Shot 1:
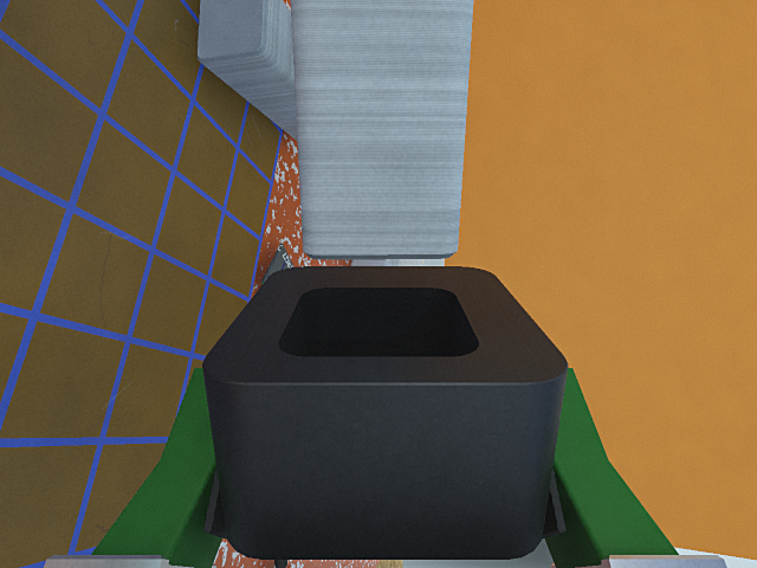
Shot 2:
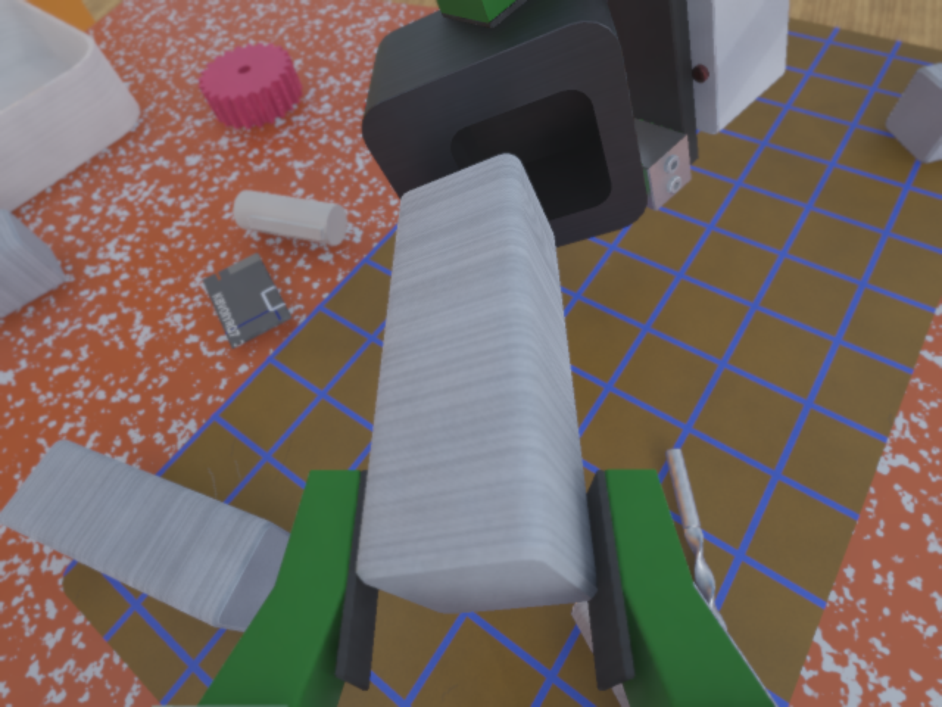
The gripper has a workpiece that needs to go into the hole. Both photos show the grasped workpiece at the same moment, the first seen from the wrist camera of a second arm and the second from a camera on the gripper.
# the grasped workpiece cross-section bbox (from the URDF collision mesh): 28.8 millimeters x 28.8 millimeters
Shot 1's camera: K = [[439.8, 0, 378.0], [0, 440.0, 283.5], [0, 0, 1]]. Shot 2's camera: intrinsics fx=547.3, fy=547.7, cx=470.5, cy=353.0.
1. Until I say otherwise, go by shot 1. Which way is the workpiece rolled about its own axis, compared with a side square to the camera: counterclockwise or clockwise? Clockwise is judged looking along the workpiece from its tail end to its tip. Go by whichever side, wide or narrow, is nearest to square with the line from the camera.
counterclockwise
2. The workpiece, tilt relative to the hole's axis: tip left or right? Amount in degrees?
0°
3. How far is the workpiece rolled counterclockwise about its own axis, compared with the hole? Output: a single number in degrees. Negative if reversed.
+3
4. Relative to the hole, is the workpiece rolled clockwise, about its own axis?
no
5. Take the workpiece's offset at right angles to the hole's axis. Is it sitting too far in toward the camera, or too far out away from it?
Too far out away from it
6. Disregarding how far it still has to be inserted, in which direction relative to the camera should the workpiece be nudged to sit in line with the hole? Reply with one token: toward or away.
toward
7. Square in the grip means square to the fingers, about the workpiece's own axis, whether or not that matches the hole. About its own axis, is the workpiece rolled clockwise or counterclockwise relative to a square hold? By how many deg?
25° counterclockwise
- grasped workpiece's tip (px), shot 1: [377, 243]
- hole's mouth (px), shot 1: [378, 315]
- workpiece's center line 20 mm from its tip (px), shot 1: [378, 143]
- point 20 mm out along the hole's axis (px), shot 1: [378, 209]
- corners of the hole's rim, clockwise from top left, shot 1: [305, 287], [452, 287], [486, 356], [271, 356]
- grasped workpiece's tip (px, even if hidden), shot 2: [479, 218]
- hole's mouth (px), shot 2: [533, 170]
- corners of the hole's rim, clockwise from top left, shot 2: [442, 135], [587, 81], [615, 200], [492, 237]
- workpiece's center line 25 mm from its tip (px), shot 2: [480, 298]
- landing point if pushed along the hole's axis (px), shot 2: [479, 188]
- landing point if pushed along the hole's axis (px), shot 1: [377, 291]
